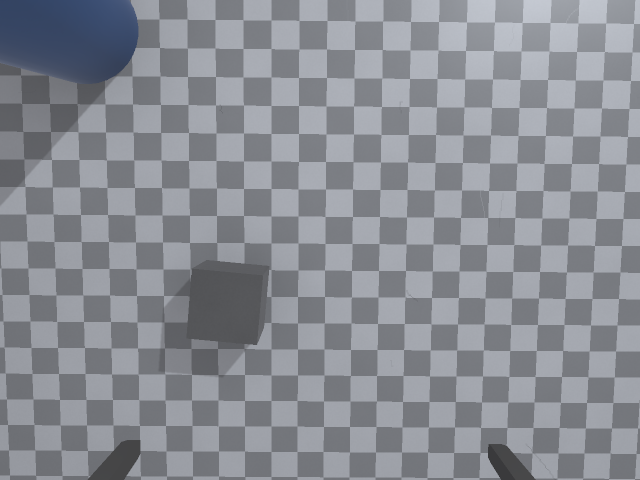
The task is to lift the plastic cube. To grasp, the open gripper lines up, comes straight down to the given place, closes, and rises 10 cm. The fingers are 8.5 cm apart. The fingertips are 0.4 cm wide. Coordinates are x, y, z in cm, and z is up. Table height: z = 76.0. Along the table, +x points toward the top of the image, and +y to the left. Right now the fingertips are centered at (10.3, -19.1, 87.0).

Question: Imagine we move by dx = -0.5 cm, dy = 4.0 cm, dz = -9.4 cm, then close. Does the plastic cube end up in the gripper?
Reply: No.

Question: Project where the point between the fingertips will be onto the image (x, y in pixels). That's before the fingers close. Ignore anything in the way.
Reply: (221, 354)

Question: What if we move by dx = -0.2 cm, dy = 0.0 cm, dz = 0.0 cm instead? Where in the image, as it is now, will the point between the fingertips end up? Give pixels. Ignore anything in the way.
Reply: (314, 455)

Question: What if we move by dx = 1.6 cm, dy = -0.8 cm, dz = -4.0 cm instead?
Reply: (341, 341)
